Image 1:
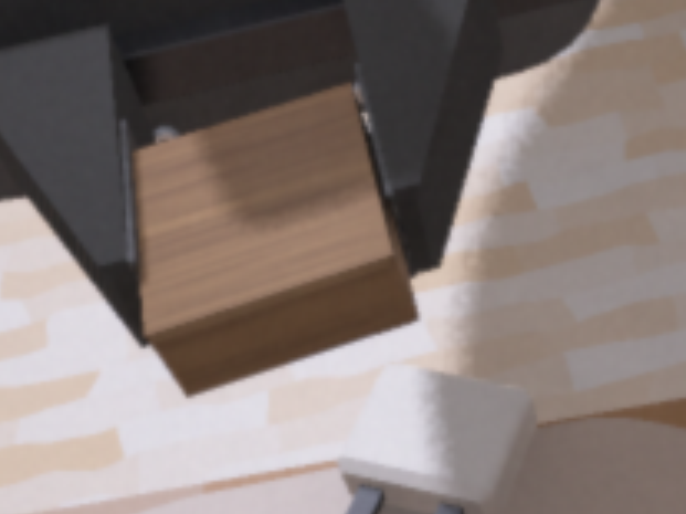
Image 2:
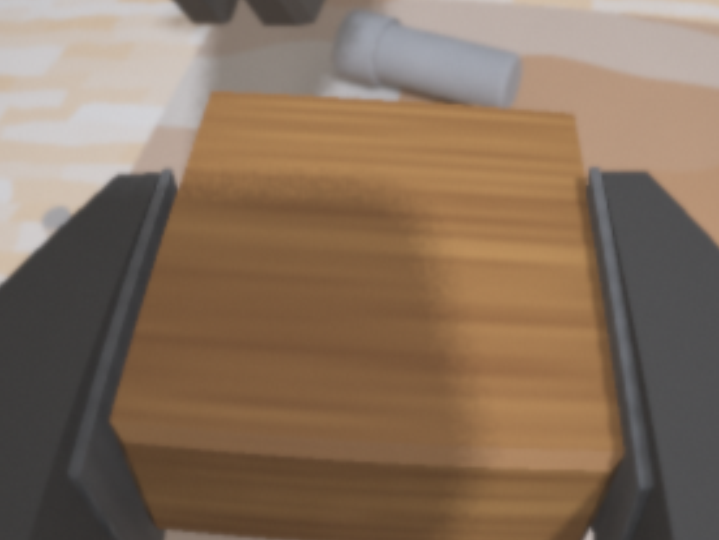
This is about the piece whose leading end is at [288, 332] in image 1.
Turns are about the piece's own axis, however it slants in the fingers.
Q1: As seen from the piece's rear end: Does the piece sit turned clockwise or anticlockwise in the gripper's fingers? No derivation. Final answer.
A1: Clockwise
